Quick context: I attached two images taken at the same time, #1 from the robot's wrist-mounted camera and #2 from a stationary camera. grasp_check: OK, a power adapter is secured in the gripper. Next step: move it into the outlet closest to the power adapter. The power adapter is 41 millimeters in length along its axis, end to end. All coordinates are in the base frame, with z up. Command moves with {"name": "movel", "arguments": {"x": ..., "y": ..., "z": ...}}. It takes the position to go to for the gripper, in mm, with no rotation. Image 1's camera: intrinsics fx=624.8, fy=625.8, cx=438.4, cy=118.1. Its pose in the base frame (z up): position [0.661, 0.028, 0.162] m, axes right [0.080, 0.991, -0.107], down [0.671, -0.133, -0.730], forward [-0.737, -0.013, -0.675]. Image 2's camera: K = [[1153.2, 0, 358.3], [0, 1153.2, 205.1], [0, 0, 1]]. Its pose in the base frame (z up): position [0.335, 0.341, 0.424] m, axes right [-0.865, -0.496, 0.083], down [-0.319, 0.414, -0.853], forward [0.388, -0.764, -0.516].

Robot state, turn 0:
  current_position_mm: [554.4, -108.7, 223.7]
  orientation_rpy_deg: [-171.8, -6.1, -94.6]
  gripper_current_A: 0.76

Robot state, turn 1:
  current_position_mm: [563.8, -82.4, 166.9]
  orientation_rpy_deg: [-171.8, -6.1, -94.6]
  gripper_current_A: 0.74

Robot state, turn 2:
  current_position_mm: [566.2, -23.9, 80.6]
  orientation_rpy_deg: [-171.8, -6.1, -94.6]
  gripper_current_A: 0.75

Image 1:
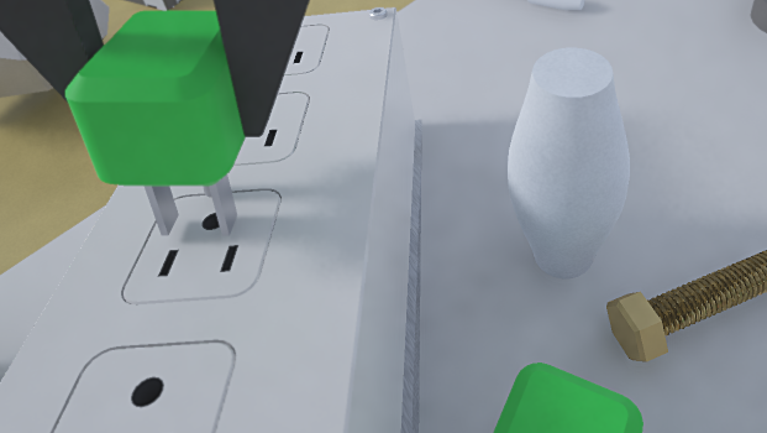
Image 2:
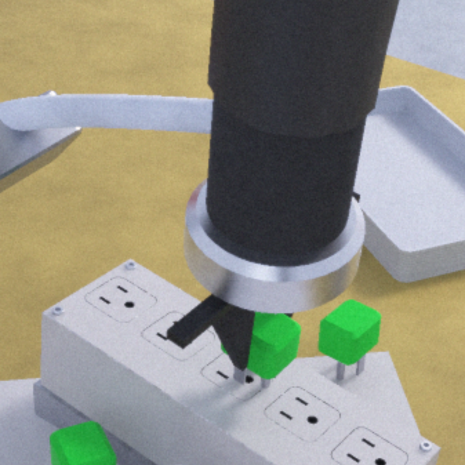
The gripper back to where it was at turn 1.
{"name": "movel", "arguments": {"x": 563.8, "y": -82.4, "z": 166.9}}
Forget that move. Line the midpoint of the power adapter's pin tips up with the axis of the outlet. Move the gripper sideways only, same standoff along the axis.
{"name": "movel", "arguments": {"x": 574.9, "y": -22.4, "z": 81.5}}
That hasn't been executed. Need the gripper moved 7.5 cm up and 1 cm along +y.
{"name": "movel", "arguments": {"x": 566.2, "y": -13.9, "z": 155.6}}
